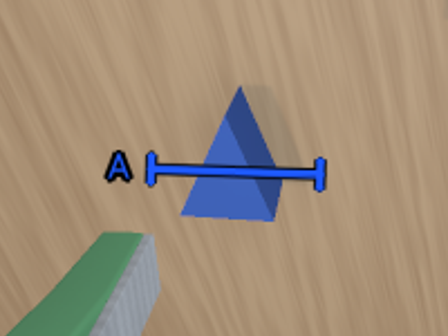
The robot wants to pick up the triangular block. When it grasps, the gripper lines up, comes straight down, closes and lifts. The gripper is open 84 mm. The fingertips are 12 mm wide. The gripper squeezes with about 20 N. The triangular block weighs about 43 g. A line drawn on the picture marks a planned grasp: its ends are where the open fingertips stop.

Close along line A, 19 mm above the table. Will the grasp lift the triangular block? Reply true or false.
true
